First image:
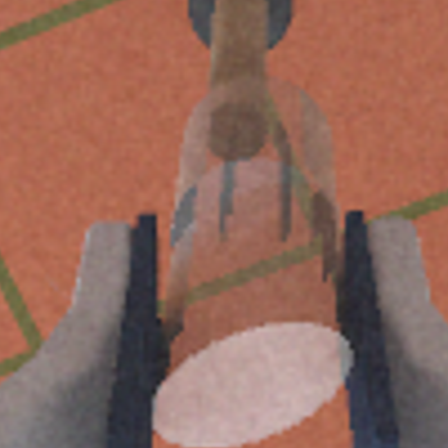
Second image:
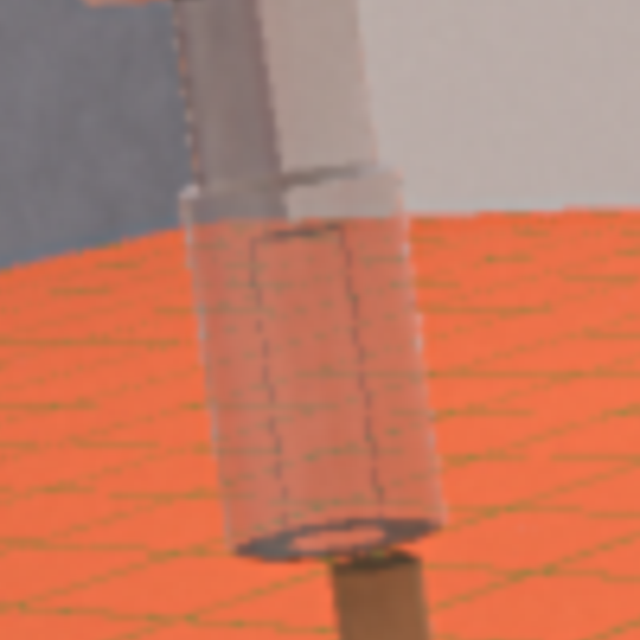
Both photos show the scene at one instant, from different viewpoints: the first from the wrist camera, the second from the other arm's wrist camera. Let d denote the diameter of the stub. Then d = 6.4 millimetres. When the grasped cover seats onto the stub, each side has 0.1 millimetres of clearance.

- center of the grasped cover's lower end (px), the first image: [257, 147]
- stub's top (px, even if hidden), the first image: [236, 132]
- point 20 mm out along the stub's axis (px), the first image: [233, 200]
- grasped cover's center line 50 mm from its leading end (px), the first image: [250, 359]
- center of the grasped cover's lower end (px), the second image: [336, 539]
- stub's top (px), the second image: [374, 562]
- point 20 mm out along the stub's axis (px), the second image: [334, 270]
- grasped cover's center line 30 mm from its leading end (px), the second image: [278, 102]
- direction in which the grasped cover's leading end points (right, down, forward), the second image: [0.13, 0.99, -0.04]
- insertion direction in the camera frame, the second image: [0.14, 0.99, -0.03]
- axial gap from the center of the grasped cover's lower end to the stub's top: 0.2 cm
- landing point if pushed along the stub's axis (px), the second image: [340, 566]
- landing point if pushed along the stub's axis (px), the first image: [257, 141]
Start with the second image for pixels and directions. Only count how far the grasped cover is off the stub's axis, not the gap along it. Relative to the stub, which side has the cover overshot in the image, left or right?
Left
